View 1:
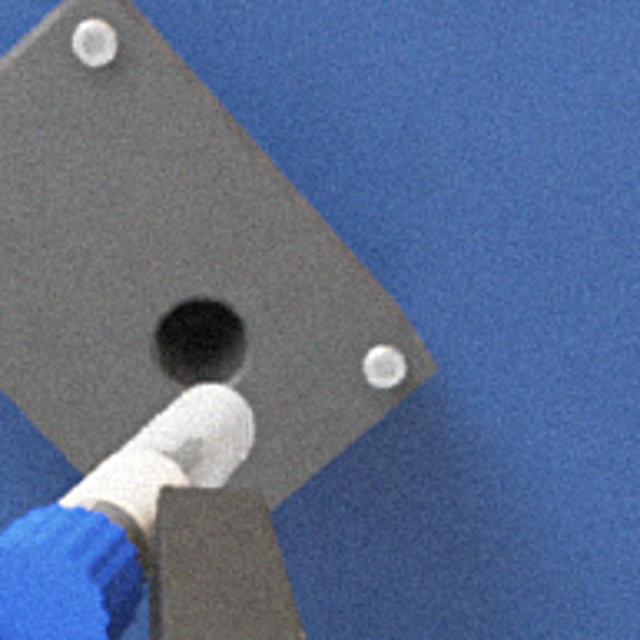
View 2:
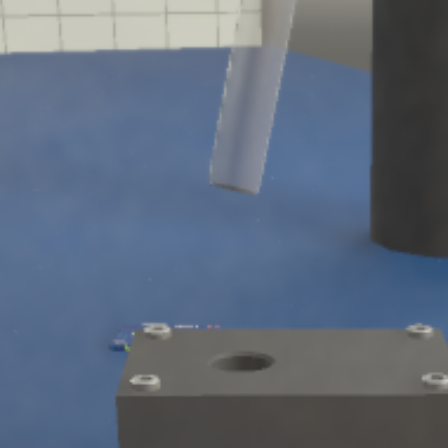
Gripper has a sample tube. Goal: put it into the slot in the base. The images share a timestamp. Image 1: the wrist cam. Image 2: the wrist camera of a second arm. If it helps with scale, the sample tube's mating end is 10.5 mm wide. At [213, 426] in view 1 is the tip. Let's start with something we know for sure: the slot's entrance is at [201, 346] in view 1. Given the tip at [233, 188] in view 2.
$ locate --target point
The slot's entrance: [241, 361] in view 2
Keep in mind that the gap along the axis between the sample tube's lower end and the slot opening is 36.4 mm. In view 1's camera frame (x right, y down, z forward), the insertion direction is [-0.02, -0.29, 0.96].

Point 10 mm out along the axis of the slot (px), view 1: [204, 363]
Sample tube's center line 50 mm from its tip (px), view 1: [126, 517]
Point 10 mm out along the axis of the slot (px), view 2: [240, 315]
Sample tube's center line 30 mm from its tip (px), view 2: [261, 35]
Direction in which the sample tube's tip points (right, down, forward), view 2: [-0.22, 0.92, 0.32]
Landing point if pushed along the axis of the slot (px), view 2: [237, 360]
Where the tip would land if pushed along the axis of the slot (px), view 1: [200, 354]
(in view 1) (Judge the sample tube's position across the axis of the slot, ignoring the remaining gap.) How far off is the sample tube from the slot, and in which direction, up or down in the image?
1.2 mm down
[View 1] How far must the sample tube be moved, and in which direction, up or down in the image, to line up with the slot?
1.2 mm up
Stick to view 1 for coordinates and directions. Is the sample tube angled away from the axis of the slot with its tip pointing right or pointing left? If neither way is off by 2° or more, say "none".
Right
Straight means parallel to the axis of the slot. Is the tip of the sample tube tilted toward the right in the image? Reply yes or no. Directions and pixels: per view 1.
yes
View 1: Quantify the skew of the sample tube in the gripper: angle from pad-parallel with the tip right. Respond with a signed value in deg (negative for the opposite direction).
13
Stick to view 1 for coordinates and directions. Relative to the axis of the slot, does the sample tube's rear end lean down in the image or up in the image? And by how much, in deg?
Up, 5°
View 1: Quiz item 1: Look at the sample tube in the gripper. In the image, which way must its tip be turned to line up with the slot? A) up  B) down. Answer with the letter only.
A
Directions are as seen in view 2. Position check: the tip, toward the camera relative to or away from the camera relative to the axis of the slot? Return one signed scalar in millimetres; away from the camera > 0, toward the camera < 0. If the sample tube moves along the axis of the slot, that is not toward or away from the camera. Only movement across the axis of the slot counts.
0.9
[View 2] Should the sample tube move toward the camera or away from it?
toward
